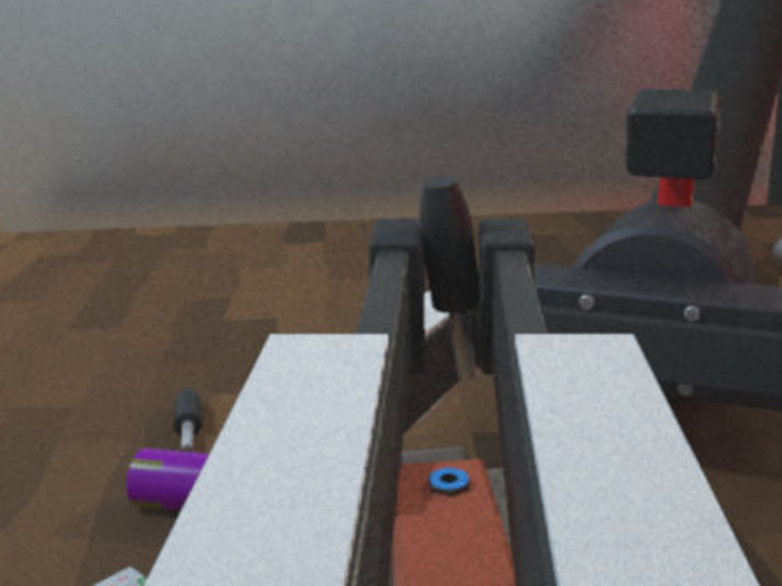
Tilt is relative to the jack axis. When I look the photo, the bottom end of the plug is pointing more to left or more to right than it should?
right
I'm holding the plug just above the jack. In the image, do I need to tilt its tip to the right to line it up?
No
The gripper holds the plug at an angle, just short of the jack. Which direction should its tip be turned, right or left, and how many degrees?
Left, 7.4 degrees
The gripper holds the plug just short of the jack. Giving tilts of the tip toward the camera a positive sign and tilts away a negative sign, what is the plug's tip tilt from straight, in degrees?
-6.3°
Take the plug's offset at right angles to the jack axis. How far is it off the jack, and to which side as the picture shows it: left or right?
4.1 mm to the right
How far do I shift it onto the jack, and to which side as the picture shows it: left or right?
4.1 mm to the left
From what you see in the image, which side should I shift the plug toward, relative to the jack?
The left
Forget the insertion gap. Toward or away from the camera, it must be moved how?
Away from the camera
